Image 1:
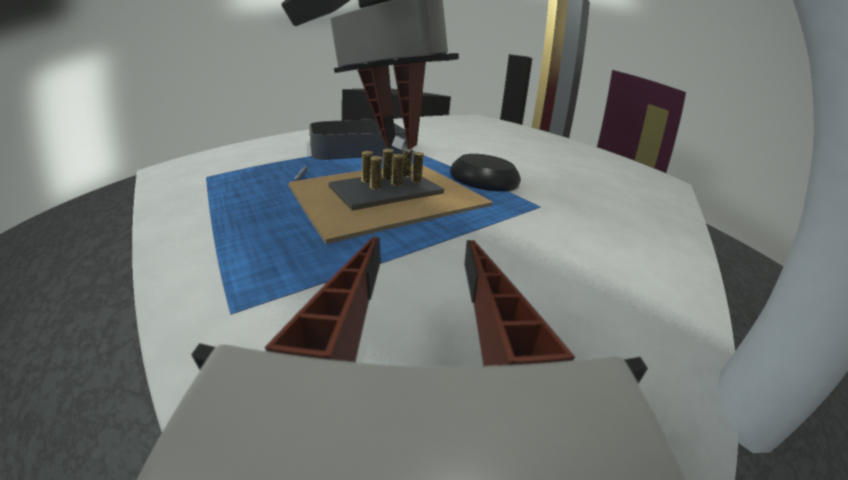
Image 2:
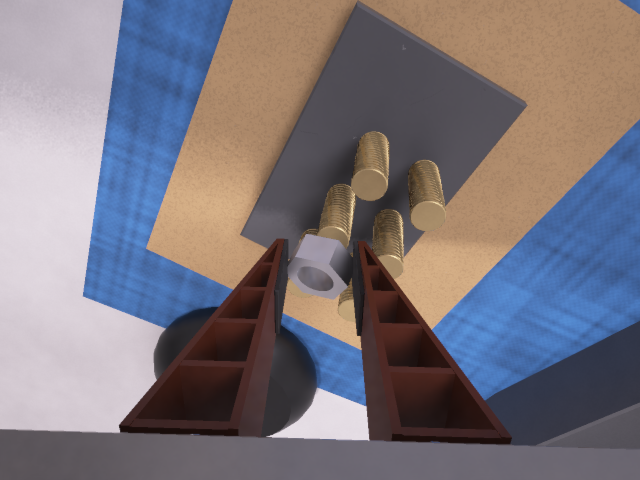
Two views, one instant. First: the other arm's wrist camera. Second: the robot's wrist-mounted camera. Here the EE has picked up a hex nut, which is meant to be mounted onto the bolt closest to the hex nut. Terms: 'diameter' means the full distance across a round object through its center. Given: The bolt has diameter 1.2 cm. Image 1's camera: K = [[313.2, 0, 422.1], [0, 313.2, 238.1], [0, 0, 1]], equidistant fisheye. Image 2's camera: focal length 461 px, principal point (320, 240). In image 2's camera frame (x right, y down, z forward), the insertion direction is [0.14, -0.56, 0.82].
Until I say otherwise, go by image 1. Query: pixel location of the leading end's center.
(400, 148)
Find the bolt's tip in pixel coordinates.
(398, 155)
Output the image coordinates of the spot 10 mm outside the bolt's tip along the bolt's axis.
(399, 145)
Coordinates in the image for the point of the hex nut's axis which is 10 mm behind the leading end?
(404, 139)
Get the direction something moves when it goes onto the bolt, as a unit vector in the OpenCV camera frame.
[-0.08, 0.86, 0.50]
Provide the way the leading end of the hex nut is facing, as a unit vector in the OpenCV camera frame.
[-0.38, 0.86, 0.35]
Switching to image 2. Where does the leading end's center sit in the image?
(325, 255)
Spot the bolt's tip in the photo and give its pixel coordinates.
(332, 240)
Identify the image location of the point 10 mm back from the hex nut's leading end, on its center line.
(315, 278)
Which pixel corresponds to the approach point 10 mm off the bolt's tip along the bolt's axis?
(328, 257)
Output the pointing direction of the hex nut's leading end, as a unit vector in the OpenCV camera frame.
[0.33, -0.73, 0.60]
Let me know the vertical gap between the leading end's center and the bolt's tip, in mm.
7.5 mm
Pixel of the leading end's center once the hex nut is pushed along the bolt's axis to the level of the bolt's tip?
(328, 242)
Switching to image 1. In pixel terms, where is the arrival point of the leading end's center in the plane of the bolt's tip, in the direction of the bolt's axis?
(400, 155)
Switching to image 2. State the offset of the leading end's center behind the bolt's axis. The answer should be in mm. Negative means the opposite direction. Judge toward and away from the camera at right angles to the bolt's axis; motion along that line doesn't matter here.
1.3
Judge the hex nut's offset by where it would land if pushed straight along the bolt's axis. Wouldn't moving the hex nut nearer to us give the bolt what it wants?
Yes
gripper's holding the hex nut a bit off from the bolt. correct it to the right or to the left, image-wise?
to the right
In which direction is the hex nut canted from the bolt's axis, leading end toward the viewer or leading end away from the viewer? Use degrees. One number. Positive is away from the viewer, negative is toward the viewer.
-17
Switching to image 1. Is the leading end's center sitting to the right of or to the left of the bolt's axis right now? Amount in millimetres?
Right, 1.9 mm
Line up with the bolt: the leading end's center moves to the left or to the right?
Left
